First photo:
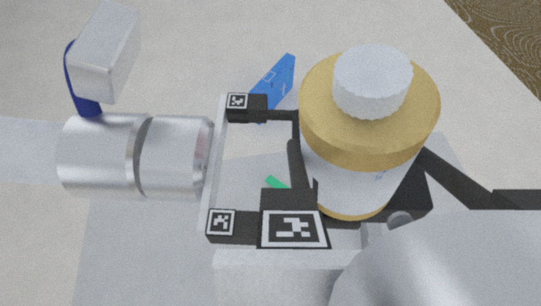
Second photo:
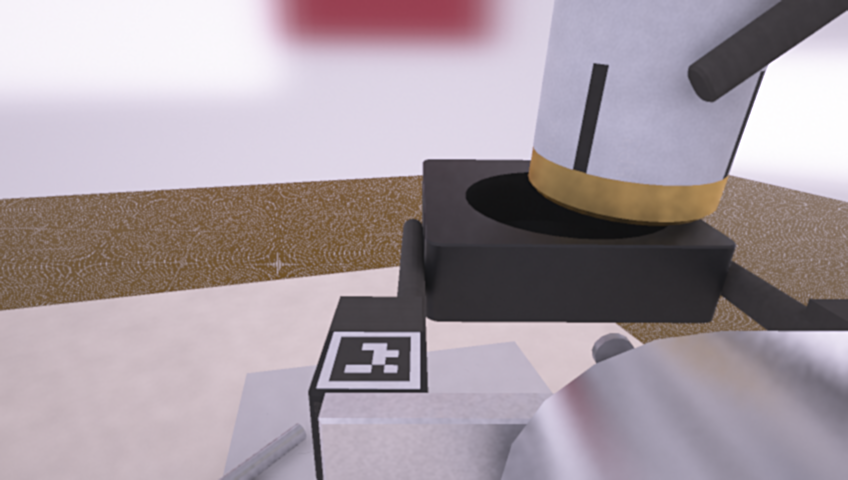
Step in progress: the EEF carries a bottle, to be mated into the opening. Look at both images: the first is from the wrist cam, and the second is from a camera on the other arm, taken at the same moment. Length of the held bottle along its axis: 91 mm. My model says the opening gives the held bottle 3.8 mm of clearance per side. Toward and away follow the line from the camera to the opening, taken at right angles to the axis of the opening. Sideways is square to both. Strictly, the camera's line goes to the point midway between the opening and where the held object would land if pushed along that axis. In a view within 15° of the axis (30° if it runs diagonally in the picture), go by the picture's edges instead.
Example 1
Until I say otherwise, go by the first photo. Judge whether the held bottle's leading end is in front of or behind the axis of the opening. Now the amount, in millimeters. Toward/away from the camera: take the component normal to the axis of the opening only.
in front, 15.1 mm
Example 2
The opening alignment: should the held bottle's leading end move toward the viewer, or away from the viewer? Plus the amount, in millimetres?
away, 15.1 mm
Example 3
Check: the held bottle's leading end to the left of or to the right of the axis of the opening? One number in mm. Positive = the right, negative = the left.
5.1
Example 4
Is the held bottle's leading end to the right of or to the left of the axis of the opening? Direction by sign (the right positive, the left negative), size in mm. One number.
5.1
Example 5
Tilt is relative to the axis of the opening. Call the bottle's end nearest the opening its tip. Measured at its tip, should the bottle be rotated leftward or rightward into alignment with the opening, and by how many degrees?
Leftward, 2°
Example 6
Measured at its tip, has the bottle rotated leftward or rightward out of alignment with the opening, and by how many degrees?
Rightward, 2°
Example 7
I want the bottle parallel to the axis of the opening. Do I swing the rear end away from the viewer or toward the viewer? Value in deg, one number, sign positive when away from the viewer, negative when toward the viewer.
2
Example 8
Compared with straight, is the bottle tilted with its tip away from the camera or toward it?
It's tilted with its tip away from the camera.
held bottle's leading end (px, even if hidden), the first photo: (346, 179)
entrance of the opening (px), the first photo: (344, 159)
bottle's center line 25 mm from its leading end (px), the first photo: (351, 159)
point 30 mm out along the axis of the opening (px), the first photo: (351, 133)
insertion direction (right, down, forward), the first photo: [0.07, 0.53, 0.85]
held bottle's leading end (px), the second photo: (616, 190)
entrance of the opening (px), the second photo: (563, 199)
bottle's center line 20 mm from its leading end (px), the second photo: (632, 126)
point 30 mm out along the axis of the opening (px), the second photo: (578, 100)
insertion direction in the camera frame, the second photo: [-0.01, 0.91, 0.41]
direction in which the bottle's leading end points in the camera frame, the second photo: [-0.04, 0.89, 0.46]
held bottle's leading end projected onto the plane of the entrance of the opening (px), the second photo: (614, 199)
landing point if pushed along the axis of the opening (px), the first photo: (345, 181)
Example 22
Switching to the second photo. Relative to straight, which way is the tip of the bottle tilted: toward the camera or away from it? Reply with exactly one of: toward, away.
away
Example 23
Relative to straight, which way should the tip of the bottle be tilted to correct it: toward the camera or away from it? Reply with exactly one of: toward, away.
toward
